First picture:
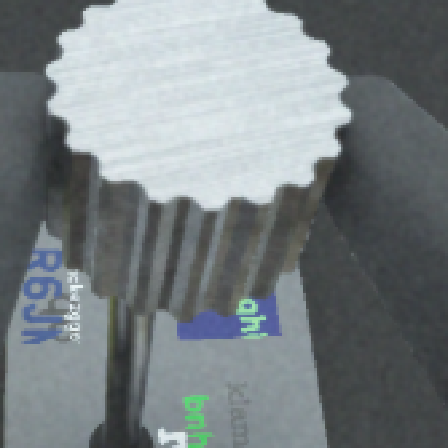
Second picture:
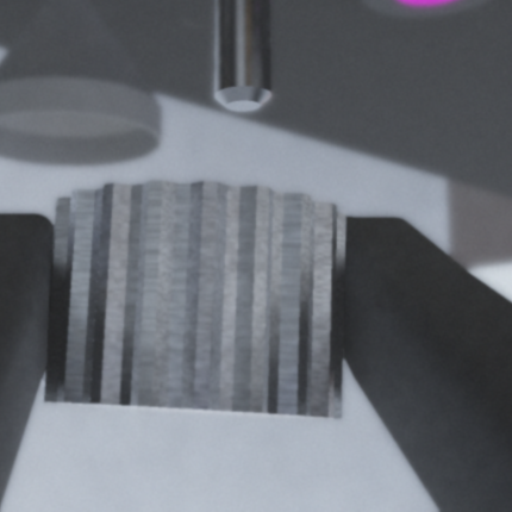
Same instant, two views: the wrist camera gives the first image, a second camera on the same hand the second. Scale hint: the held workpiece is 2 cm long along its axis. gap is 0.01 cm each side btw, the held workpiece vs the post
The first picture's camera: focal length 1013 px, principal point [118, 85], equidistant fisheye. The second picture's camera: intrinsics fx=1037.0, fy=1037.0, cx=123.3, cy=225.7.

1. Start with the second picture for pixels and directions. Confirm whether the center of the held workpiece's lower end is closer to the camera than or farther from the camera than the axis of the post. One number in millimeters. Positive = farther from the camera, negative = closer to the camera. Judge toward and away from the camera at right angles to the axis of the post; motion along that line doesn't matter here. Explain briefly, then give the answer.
The second picture: leading end at [198, 213], post at [242, 106]
The first picture: leading end at [177, 206], post at [135, 275]
Let g be the gap along the axis, d the offset away from the second picture's camera, and s the offset to the right in the second picture
s ≈ -4.4 mm
In the second picture it looks 10.6 mm out along the axis: 0.95 g + 0.31 d + 0.01 s = 10.6
In the first picture it looks 7.8 mm out along the axis: 0.51 g + 0.84 d - 0.16 s = 7.8
Solving: g = 10.5 mm, d = 2.1 mm
=> 2.1
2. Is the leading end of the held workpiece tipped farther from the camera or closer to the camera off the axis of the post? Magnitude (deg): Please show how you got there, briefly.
If it were straight, the held workpiece would be seen about 78° from end-on
It's seen about 79° from end-on
Its rear end leans 79 - 78 = 1° farther from the camera, so its leading end points closer to the camera
=> closer, 1°
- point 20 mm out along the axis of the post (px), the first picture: [143, 172]
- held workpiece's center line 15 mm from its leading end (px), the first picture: [194, 116]
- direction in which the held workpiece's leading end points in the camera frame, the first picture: [-0.06, 0.68, 0.73]
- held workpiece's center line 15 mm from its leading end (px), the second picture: [192, 363]
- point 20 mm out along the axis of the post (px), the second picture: [244, 305]
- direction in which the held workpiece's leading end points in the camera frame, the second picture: [0.06, -0.98, 0.18]
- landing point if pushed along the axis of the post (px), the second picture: [198, 113]
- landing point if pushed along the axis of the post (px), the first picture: [170, 257]
